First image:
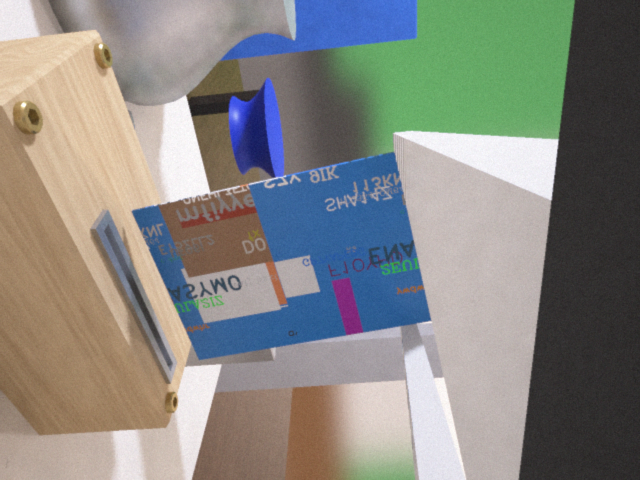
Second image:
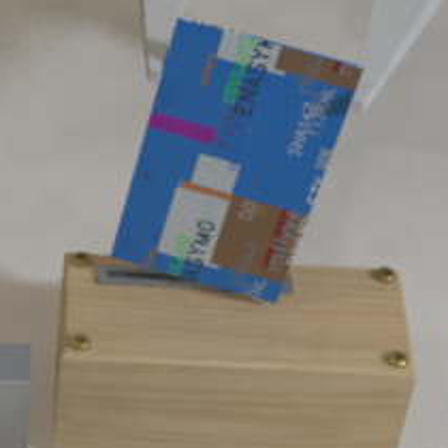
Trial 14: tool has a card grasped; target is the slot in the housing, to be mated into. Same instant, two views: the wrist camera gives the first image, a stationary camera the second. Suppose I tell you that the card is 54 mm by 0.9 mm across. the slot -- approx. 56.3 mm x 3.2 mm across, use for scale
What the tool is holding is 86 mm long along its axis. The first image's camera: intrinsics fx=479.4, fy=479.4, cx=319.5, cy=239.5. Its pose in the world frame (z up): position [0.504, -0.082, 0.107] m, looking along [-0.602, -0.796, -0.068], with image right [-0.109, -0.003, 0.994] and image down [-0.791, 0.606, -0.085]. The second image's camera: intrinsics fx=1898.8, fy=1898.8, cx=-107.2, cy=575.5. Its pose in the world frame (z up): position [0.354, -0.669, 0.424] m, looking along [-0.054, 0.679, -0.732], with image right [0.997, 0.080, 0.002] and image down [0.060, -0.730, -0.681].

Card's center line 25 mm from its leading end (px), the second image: (213, 215)
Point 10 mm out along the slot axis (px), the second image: (198, 252)
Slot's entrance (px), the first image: (143, 306)
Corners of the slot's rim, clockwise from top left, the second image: (106, 270), (283, 279), (284, 285), (106, 276)
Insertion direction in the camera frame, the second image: [0.00, 0.68, 0.73]
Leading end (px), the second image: (192, 279)
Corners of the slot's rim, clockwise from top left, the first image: (108, 223), (173, 363), (170, 371), (103, 231)
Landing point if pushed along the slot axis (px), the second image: (191, 292)
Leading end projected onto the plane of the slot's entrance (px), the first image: (151, 292)
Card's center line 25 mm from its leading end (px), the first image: (246, 275)
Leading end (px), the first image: (167, 290)
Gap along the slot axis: 5 mm
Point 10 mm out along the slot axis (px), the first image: (176, 303)
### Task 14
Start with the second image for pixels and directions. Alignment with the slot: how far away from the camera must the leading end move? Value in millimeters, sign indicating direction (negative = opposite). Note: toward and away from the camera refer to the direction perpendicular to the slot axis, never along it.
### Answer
7
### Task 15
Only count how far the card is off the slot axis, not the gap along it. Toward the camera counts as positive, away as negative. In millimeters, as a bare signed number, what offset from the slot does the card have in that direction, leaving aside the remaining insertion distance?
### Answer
7
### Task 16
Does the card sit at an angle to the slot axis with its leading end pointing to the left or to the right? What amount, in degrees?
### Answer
8° left
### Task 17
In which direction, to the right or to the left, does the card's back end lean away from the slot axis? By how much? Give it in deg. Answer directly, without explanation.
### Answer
8° right
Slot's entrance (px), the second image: (195, 278)
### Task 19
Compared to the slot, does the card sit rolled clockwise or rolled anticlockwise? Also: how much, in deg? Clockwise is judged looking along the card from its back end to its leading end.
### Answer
11° clockwise
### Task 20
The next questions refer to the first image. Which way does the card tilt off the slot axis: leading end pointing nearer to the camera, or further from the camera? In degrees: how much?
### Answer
5° further
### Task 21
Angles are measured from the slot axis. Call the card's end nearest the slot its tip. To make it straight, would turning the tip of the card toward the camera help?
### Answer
Yes
